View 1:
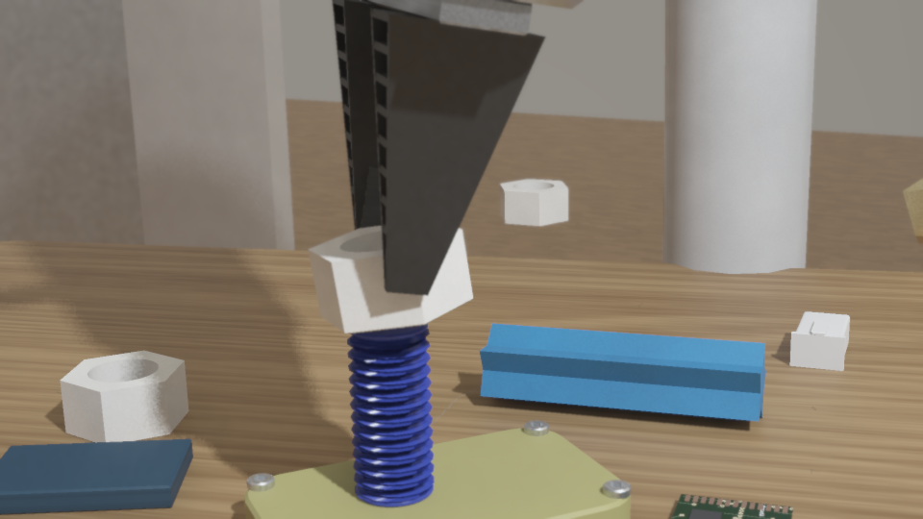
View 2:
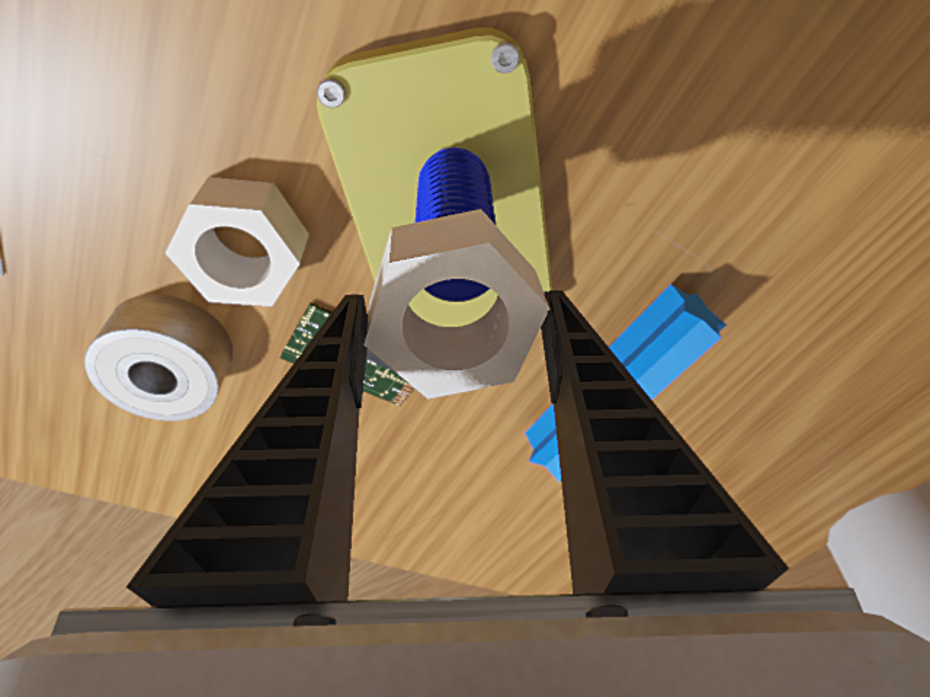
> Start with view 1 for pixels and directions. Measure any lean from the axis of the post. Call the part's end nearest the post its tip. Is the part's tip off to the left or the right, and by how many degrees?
The right, 7°

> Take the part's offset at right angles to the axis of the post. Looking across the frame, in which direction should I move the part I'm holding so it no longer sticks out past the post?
To the left.

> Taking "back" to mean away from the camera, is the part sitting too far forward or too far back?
too far forward

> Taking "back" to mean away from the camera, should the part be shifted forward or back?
back

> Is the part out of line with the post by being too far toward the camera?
Yes
